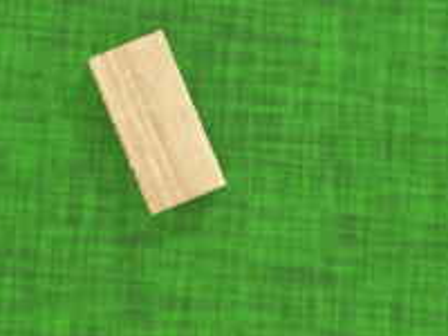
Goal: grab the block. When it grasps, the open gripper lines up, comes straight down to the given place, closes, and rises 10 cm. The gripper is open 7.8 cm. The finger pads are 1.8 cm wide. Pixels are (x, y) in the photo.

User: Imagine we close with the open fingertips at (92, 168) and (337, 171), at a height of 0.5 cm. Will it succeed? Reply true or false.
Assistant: true
